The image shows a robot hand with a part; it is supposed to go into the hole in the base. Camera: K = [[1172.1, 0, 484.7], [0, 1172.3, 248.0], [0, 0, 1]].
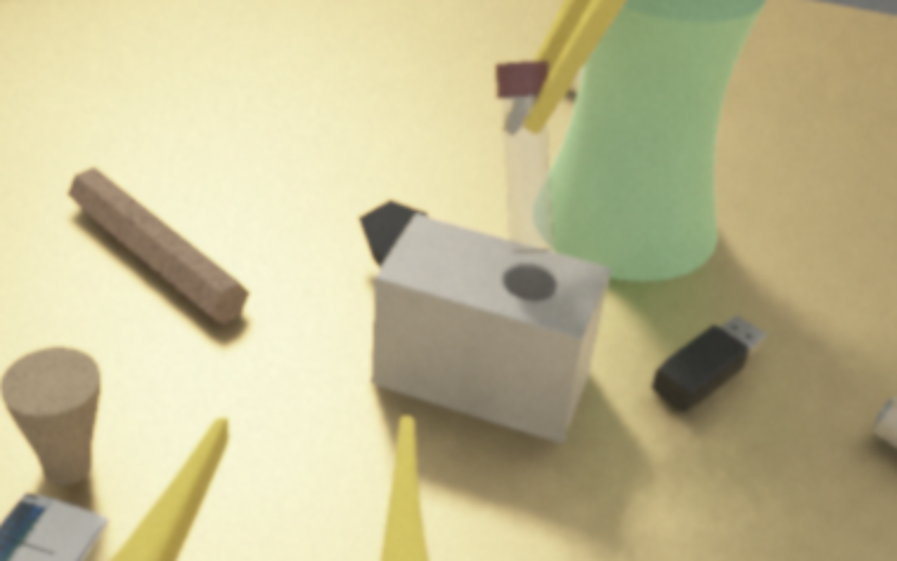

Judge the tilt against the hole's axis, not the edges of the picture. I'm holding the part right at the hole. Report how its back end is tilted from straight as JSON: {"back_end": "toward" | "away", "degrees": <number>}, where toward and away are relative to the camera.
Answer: {"back_end": "away", "degrees": 33.0}
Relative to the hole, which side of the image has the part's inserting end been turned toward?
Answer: Right
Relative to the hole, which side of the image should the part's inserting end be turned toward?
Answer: Left
